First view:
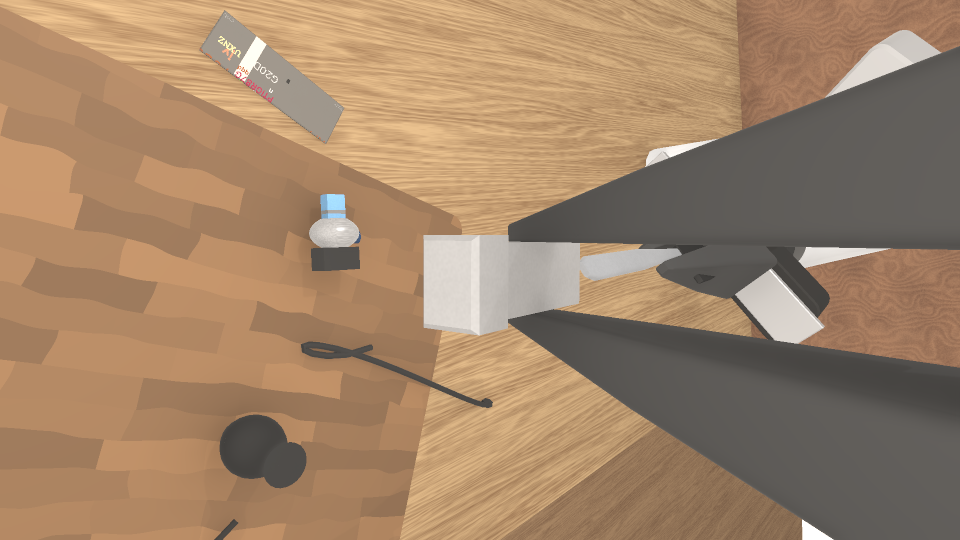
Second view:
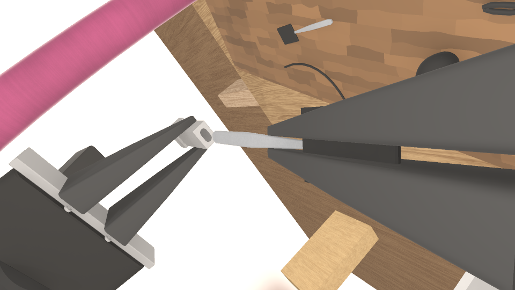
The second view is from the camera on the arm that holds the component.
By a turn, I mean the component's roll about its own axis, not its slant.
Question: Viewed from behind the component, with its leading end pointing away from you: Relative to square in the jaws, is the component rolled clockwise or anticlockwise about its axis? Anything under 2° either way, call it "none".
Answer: Anticlockwise
